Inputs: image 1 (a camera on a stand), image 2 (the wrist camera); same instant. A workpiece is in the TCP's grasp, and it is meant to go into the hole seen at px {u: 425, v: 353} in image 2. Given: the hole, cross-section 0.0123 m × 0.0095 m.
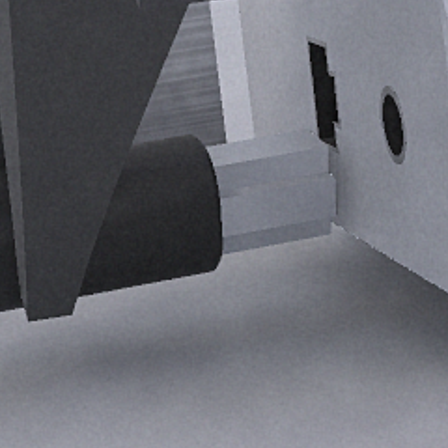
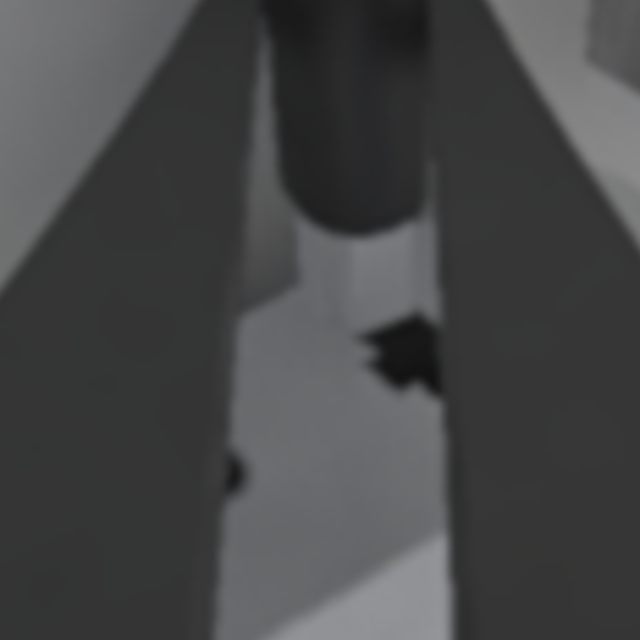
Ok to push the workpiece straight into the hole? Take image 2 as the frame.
No. Twist the workpiece 11 degrees anticlockwise, as seen from its tail end. Shift the workpiece 7.1 mm to the right and 7.8 mm toward the viewer. Then push it straight in.
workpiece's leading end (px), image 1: (321, 181)
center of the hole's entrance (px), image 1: (322, 94)
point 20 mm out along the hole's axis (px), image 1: (164, 121)
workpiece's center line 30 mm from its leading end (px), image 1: (87, 224)
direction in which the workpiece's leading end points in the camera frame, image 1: [0.96, -0.19, 0.19]
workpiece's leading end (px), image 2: (358, 292)
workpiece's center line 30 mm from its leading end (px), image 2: (347, 68)
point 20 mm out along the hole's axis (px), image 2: (430, 206)
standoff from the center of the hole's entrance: 1.5 mm
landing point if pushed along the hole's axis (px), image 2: (358, 301)
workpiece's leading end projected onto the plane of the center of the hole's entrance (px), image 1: (332, 179)
